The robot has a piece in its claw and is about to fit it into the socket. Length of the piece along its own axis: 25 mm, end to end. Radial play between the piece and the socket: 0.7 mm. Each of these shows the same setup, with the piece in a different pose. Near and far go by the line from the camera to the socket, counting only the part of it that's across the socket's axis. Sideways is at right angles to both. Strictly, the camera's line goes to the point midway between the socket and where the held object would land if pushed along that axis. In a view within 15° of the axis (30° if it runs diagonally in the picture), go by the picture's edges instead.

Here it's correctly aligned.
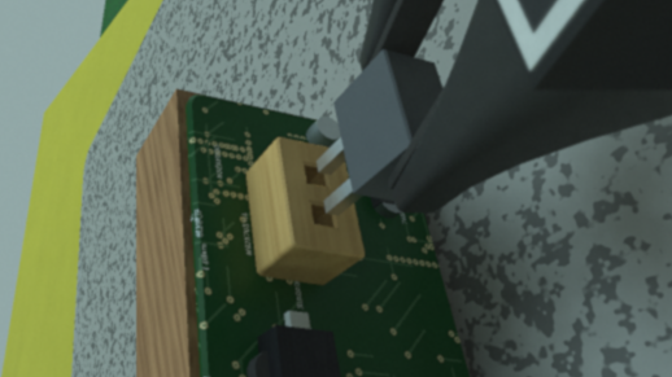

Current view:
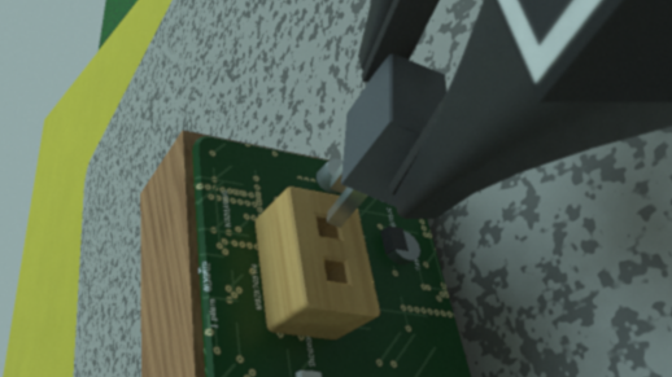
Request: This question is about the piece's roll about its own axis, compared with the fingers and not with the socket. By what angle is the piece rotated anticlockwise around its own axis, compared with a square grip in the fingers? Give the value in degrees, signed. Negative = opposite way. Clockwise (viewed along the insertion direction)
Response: -19

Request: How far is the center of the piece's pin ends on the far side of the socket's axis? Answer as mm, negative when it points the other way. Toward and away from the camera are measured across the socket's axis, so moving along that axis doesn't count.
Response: +4.0

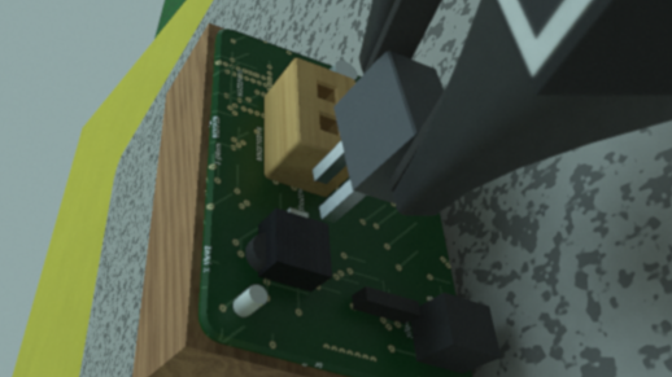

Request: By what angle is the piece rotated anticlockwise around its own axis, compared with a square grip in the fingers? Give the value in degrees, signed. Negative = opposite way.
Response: -5

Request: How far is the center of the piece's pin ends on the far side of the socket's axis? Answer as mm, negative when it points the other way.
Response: -19.4

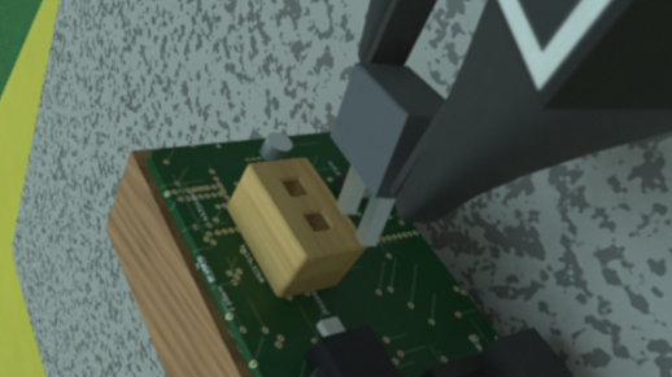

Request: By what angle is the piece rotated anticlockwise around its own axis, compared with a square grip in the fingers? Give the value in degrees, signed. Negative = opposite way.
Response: +4

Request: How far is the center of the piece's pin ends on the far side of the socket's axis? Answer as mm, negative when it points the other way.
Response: -6.2

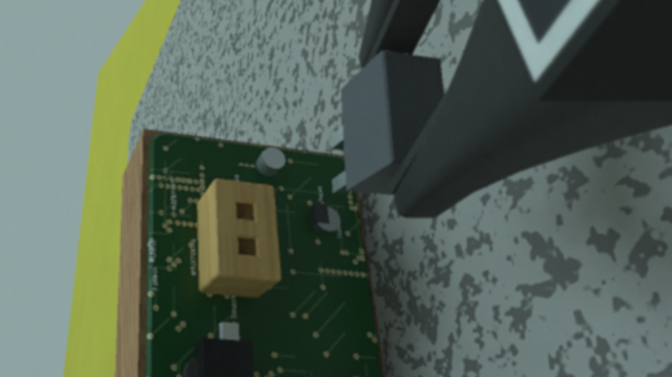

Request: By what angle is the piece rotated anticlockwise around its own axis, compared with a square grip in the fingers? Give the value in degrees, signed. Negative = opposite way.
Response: -1

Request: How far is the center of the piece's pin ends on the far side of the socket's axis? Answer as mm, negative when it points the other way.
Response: +4.5
